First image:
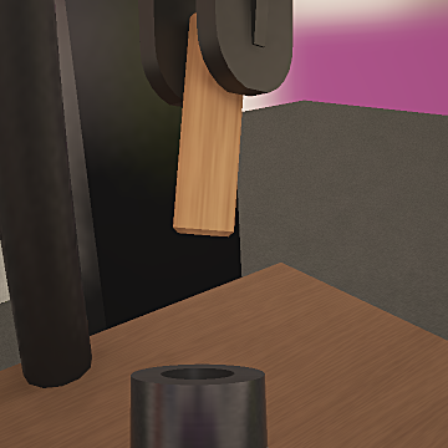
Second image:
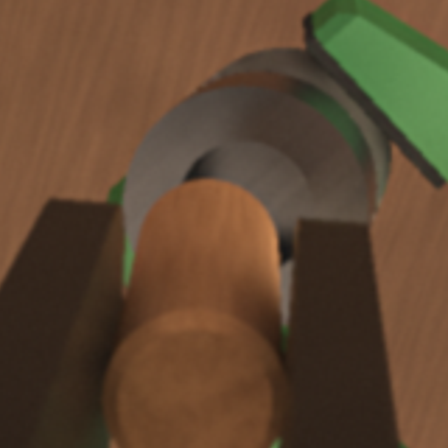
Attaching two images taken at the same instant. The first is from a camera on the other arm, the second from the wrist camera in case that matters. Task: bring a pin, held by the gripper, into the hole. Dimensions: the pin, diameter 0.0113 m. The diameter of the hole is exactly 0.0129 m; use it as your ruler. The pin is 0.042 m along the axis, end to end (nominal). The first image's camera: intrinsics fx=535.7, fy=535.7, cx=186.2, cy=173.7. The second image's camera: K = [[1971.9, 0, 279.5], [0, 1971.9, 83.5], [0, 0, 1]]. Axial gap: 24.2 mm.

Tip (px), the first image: (203,234)
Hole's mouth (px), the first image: (197,373)
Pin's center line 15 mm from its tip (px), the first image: (208,154)
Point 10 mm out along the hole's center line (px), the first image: (196,314)
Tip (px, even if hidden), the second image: (207,245)
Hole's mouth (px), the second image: (244,208)
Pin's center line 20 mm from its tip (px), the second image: (202,309)
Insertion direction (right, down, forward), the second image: [0.12, -0.13, 0.98]
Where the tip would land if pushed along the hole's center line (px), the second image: (248,191)
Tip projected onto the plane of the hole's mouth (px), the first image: (205,372)
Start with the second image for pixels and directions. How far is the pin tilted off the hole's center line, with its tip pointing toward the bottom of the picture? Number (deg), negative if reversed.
-1
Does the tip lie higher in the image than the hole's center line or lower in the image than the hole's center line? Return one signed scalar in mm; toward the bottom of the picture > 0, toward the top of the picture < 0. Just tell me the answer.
-1.7
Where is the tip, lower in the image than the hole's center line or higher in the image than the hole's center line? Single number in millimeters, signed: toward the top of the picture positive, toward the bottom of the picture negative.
1.7
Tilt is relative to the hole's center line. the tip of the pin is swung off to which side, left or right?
left
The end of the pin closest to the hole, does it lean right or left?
It leans left.
